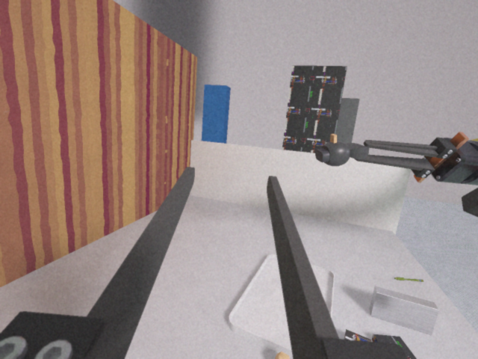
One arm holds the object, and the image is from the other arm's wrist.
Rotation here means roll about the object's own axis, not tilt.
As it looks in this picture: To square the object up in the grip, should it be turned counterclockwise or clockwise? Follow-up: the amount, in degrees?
29.8° clockwise

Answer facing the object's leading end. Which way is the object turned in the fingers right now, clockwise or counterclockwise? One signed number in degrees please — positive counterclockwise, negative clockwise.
29.8

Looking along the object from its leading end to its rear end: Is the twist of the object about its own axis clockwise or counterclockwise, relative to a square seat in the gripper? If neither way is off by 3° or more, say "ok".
counterclockwise

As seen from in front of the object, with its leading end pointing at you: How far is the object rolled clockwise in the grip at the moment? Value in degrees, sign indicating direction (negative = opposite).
-29.8
